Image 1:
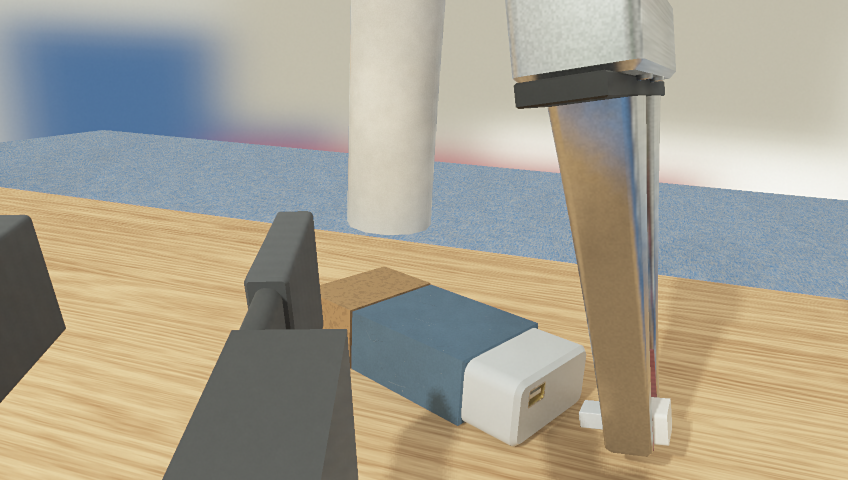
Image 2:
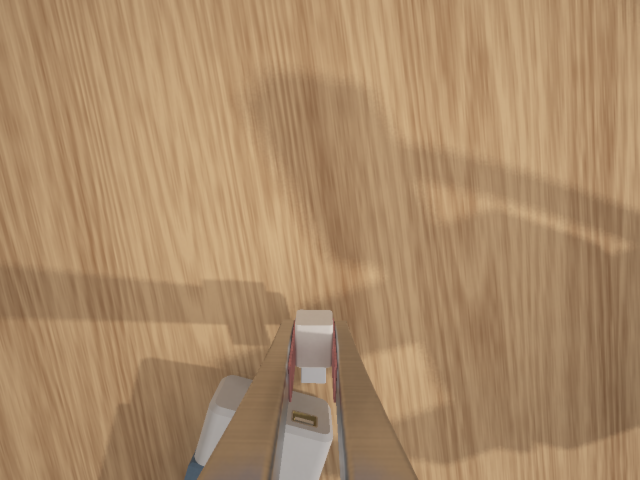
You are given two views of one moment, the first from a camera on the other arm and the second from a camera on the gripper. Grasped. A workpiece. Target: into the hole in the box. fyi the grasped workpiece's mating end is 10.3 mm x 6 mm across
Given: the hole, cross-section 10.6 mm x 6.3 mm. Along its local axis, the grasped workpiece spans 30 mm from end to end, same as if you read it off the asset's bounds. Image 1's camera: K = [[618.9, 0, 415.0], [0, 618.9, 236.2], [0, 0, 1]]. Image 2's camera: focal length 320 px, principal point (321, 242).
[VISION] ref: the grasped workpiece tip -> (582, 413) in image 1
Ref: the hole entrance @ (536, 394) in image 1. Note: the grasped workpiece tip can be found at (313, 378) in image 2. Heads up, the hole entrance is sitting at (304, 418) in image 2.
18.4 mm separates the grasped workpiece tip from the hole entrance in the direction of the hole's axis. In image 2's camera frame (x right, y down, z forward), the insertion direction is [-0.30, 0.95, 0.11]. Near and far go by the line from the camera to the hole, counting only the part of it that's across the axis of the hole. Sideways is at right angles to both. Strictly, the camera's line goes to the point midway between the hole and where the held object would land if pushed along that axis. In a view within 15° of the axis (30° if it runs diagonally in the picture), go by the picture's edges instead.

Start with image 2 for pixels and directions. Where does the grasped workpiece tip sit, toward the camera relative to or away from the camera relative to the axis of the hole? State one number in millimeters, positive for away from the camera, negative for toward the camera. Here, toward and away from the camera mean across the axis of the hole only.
0.1
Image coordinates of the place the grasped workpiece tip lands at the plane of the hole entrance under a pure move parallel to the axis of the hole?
(300, 417)
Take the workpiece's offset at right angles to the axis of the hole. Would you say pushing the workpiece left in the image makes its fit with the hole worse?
Yes
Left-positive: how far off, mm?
1.8 mm
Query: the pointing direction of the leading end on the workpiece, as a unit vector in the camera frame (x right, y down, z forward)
[-0.02, 0.95, 0.32]
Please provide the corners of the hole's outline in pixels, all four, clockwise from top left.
(293, 410), (316, 417), (316, 427), (292, 420)
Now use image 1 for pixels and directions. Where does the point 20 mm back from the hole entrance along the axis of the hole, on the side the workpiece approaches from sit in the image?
(584, 415)
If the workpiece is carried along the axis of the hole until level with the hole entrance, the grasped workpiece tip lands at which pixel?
(539, 393)
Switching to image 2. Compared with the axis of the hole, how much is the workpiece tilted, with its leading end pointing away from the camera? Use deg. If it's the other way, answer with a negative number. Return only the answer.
15
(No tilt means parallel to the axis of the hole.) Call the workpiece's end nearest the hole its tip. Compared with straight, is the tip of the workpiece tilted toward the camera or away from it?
The tip is tilted 15° away from the camera.
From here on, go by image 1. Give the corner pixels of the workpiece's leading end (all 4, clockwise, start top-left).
(584, 399), (586, 414), (580, 427), (578, 411)
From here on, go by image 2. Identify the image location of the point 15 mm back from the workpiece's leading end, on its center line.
(313, 348)
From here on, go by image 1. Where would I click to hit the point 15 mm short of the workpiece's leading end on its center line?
(625, 417)
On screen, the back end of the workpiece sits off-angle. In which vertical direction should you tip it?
Down
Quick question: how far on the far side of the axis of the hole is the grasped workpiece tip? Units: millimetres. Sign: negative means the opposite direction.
1.7
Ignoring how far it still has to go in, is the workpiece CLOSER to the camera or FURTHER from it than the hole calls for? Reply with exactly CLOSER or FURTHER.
FURTHER
